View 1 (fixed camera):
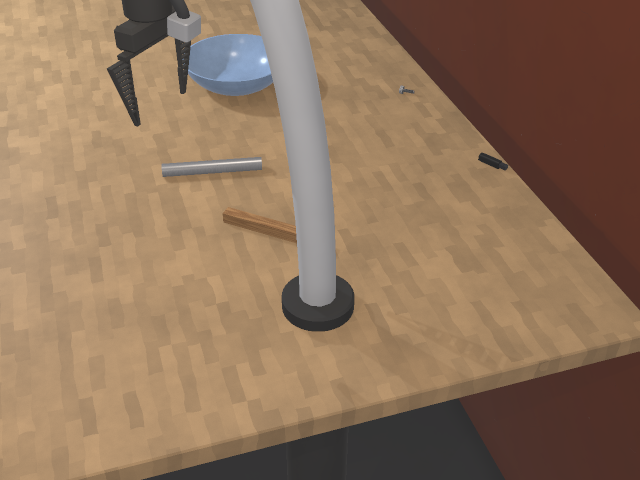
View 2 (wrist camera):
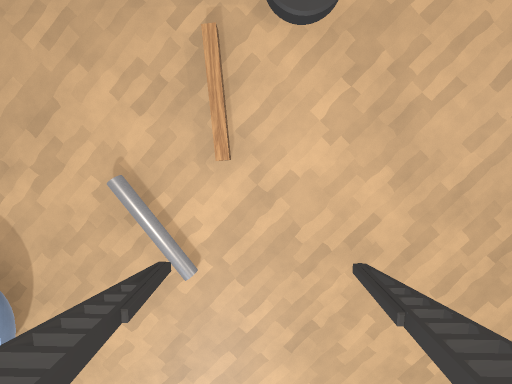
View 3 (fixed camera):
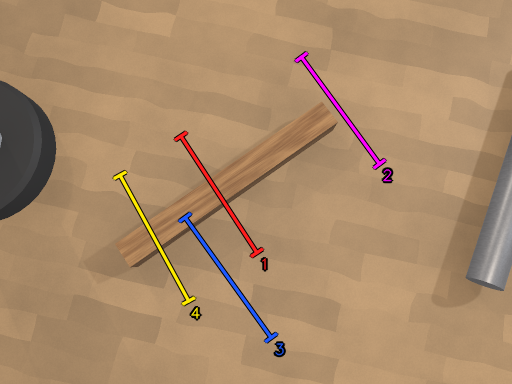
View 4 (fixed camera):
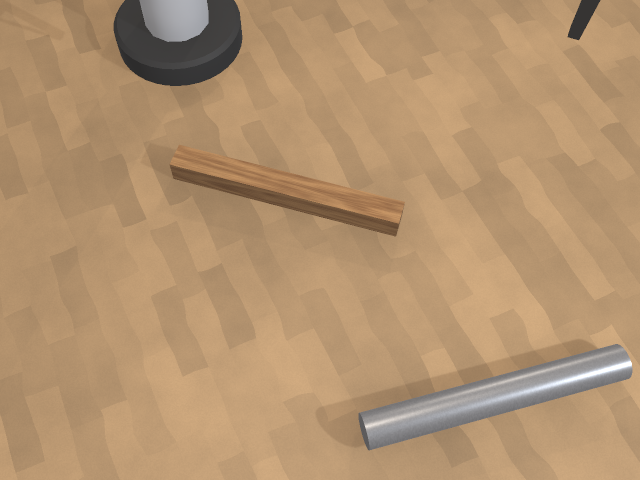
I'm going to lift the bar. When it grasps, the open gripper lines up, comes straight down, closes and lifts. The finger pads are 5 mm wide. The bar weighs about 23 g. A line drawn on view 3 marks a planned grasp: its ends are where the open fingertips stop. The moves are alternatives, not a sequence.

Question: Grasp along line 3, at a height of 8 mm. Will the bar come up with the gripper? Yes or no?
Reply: No

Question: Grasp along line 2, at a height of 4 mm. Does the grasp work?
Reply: No
